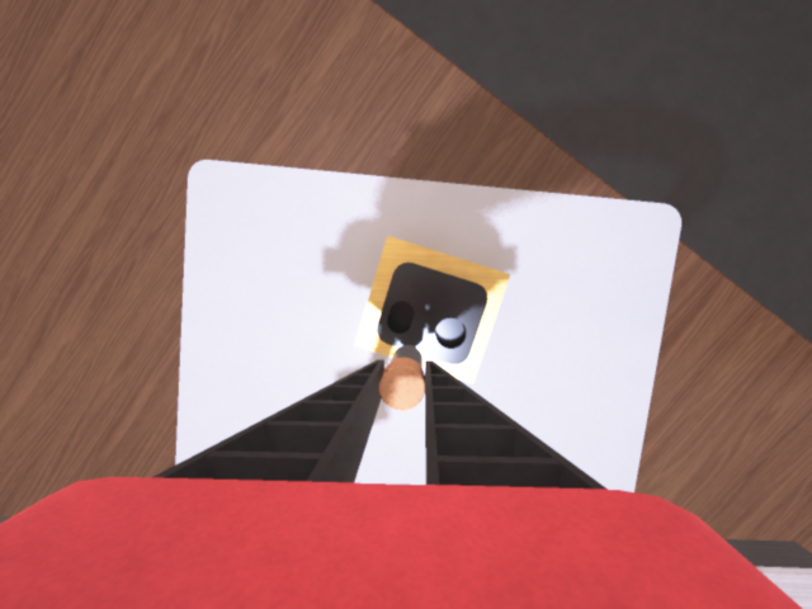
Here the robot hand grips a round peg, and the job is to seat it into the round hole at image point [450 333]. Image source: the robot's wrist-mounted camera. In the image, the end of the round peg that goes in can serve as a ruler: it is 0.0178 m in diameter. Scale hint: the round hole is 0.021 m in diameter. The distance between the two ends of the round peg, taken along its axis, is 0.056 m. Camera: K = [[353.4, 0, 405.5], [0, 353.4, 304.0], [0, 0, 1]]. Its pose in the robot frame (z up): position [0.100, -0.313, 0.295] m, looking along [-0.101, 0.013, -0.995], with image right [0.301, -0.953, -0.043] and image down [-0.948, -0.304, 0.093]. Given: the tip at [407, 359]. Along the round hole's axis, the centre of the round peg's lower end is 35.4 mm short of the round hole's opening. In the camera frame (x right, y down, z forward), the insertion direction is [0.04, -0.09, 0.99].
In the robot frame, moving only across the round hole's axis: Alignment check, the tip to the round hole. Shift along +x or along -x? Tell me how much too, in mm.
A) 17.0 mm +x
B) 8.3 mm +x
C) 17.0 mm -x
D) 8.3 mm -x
A
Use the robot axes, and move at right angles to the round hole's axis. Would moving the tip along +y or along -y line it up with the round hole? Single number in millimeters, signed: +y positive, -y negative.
-23.7
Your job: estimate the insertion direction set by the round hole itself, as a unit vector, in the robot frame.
[0.00, 0.00, -1.00]
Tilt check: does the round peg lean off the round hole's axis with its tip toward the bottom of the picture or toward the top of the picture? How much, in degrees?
1° down
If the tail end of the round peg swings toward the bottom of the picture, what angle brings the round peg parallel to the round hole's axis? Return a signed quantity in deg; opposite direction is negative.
+1
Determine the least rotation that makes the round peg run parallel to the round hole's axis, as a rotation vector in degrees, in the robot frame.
[1, -1, 0]
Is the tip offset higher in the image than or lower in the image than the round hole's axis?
lower
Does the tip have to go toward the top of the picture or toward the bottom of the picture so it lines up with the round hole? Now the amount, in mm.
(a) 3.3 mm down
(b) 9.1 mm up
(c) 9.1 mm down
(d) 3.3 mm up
b
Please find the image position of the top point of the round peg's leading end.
[407, 347]
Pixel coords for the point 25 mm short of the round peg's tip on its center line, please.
[405, 370]
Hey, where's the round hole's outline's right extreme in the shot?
[466, 333]
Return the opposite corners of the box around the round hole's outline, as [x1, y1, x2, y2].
[435, 318, 466, 348]
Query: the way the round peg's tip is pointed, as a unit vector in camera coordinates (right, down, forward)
[0.05, -0.07, 1.00]
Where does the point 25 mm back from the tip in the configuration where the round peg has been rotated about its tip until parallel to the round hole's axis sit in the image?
[405, 371]
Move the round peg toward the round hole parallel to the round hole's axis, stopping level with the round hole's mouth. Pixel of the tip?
[409, 346]
